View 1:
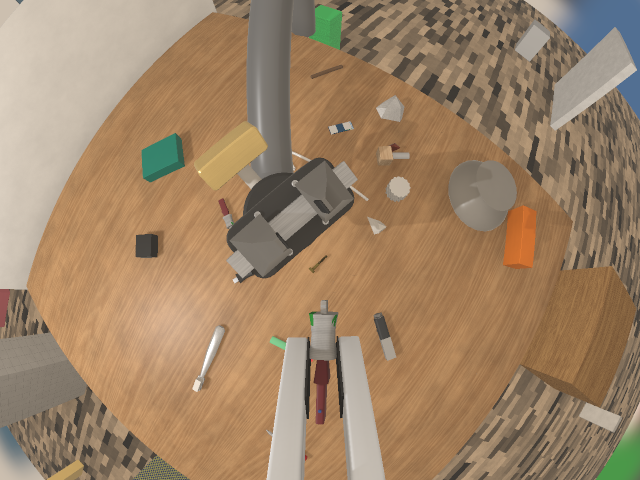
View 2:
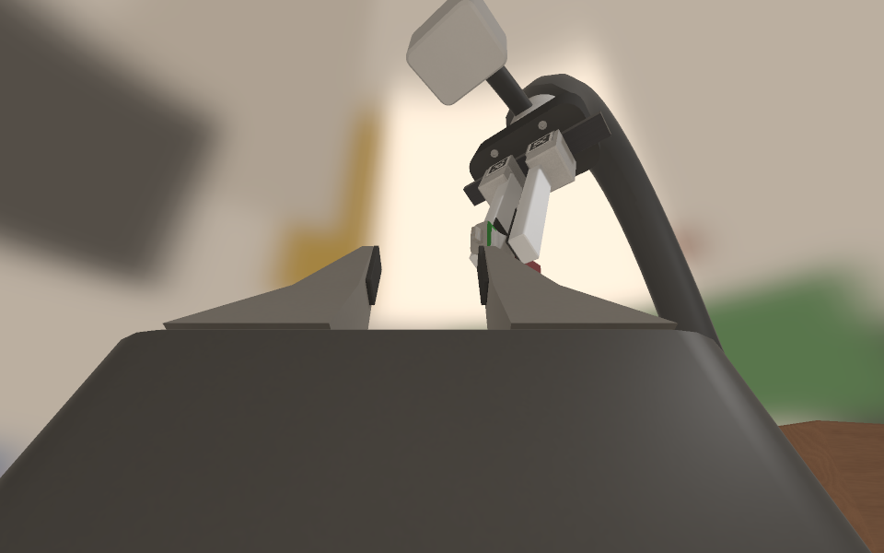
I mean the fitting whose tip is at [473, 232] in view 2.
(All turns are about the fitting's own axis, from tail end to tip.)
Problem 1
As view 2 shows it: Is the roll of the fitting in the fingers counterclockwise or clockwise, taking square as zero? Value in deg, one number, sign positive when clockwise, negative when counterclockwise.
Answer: 7.0
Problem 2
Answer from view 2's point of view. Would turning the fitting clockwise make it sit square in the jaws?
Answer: No
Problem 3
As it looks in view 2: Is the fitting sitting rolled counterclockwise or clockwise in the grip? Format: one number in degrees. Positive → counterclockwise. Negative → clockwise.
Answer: -7.0
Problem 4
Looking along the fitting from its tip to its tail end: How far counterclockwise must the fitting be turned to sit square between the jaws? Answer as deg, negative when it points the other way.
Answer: 7.0
